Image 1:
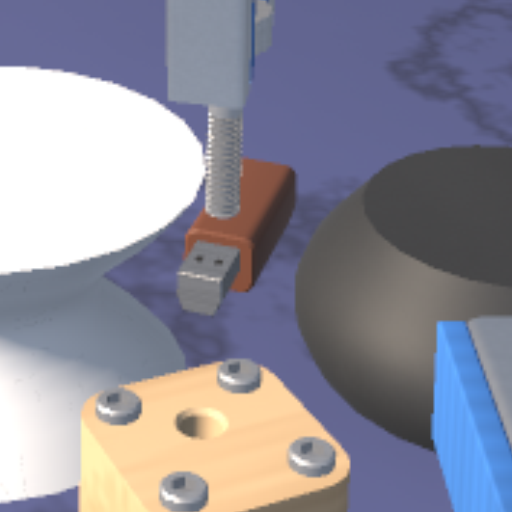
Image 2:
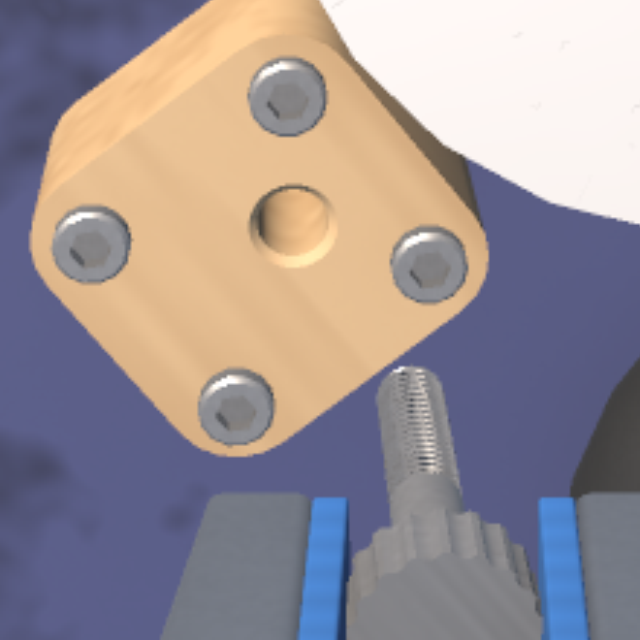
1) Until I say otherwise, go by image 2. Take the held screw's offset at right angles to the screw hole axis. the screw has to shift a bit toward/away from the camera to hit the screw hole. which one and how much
toward, 1 mm
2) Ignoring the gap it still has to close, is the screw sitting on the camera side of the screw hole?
No
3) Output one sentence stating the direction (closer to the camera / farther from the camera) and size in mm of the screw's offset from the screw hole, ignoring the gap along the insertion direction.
The screw is 1 mm farther from the camera.
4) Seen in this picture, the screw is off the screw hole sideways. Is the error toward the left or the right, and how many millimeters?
Toward the right, 8 mm
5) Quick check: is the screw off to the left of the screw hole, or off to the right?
It's off to the right.
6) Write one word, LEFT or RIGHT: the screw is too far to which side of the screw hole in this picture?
RIGHT
